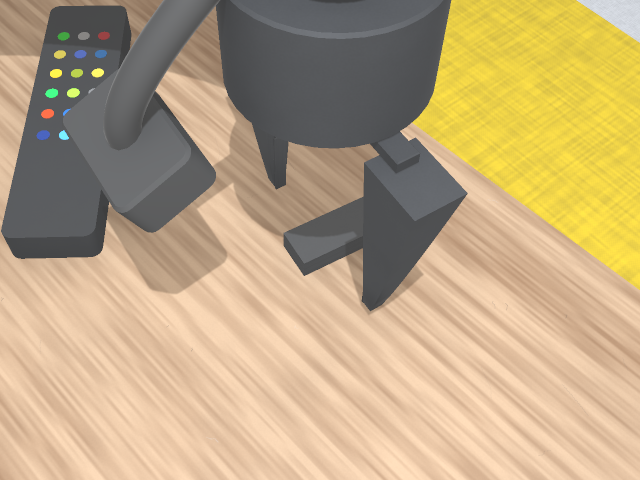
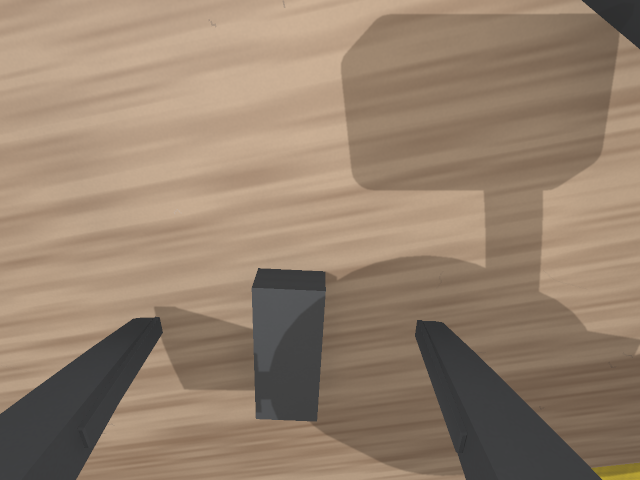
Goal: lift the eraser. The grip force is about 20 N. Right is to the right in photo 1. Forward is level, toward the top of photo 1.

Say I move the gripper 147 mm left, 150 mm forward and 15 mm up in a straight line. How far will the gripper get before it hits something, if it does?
About 31 mm
